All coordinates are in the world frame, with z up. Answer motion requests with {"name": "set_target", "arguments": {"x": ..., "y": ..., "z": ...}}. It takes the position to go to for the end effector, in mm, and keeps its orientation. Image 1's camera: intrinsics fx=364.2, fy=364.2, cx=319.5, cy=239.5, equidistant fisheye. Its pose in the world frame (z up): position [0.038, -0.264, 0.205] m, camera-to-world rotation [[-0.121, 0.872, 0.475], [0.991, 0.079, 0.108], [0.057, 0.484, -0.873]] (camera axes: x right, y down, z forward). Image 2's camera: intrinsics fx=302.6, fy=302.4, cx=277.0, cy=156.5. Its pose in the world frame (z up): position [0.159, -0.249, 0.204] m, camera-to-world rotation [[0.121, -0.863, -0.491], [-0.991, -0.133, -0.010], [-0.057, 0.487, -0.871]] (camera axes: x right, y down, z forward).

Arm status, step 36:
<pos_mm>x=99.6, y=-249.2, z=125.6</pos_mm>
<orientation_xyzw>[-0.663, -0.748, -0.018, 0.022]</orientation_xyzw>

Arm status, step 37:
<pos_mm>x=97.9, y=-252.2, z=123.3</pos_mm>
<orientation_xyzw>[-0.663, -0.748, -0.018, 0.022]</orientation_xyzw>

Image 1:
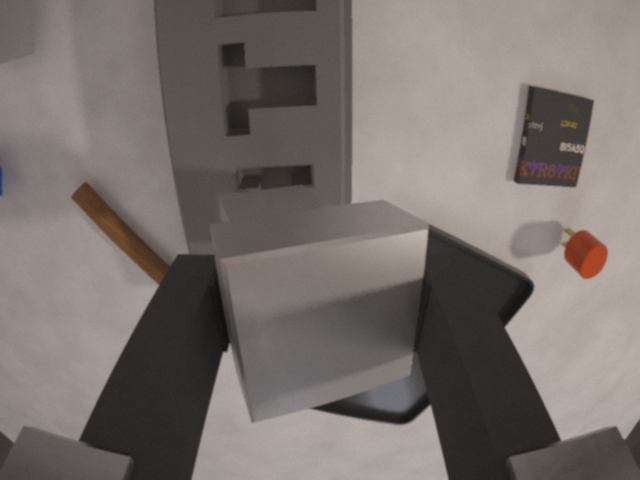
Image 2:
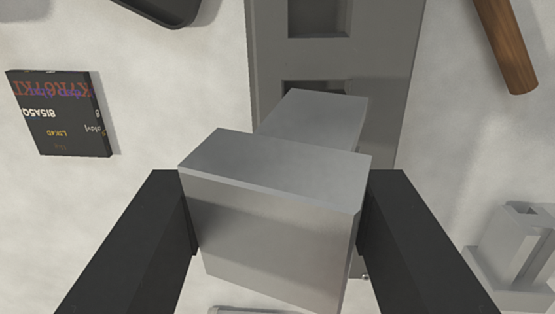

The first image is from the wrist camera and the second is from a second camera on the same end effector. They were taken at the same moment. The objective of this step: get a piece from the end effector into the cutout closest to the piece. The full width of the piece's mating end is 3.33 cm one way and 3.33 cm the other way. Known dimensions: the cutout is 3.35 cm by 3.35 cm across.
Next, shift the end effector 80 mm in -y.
{"name": "set_target", "arguments": {"x": 97.9, "y": -332.2, "z": 123.3}}

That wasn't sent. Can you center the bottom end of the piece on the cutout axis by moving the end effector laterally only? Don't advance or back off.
{"name": "set_target", "arguments": {"x": 95.3, "y": -248.8, "z": 123.3}}

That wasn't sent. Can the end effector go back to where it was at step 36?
{"name": "set_target", "arguments": {"x": 99.6, "y": -249.2, "z": 125.6}}
